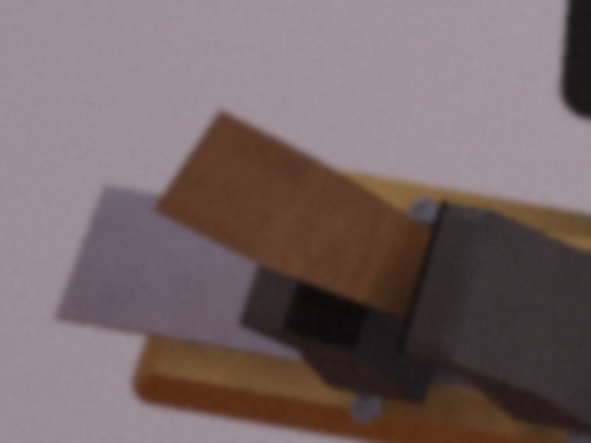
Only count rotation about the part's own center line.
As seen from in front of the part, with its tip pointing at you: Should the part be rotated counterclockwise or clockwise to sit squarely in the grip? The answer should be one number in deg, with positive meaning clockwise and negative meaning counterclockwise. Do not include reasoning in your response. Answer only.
-16
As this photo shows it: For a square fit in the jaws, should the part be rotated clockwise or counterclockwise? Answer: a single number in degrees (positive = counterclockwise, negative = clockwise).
16
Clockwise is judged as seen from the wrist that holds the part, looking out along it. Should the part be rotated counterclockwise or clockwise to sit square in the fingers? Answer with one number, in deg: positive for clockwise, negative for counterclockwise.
16
